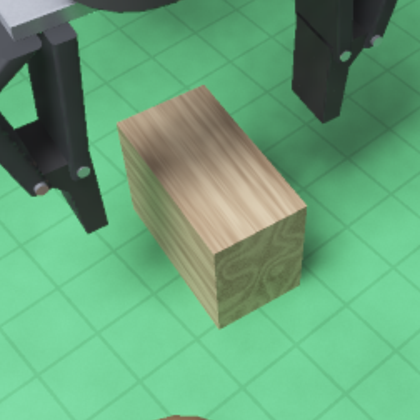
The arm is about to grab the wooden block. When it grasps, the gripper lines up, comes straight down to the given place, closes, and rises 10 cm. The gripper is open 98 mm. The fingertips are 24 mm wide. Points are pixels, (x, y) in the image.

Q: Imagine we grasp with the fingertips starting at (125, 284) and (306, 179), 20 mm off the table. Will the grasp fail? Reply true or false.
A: false
